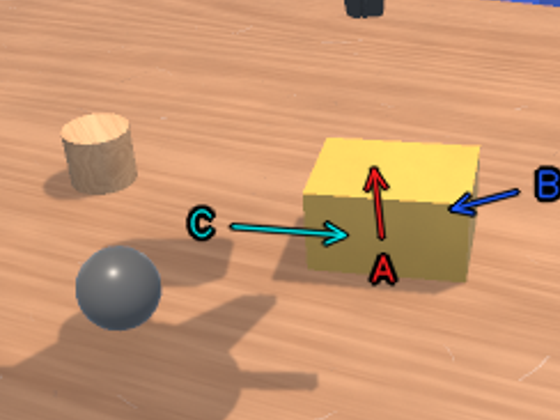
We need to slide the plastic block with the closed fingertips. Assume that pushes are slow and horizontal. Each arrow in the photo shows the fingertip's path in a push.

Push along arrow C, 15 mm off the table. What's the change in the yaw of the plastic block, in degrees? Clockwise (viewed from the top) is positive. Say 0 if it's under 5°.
-20
